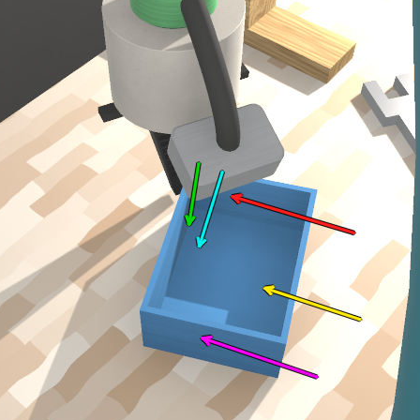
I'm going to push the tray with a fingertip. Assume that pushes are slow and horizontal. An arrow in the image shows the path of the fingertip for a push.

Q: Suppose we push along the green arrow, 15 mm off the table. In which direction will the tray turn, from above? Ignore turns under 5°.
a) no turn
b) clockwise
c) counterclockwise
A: c
